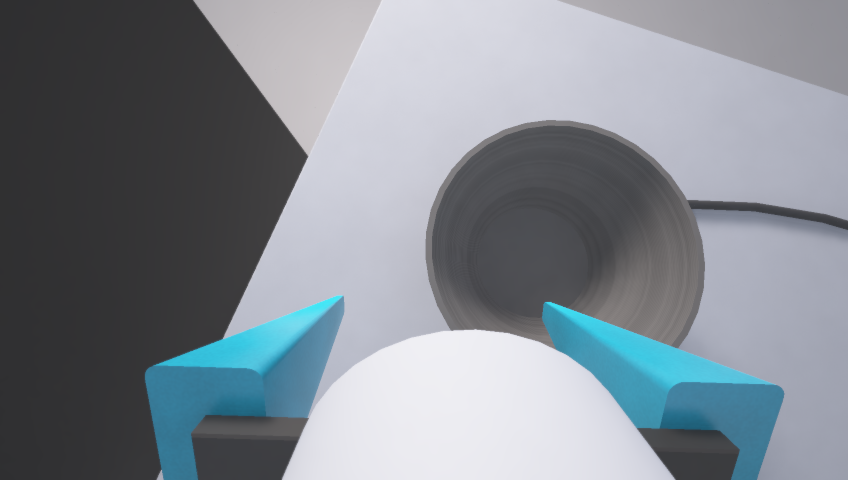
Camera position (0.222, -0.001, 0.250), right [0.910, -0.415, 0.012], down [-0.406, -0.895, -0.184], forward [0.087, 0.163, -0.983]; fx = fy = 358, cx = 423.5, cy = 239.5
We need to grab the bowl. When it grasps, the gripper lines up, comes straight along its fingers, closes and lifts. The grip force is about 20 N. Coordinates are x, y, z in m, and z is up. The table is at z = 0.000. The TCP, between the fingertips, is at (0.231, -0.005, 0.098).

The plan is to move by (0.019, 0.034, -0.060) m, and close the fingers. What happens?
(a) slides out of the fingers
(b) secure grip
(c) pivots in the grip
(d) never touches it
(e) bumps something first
c

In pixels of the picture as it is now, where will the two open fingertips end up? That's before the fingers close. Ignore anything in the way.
(373, 239) and (511, 244)

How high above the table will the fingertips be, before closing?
0.039 m
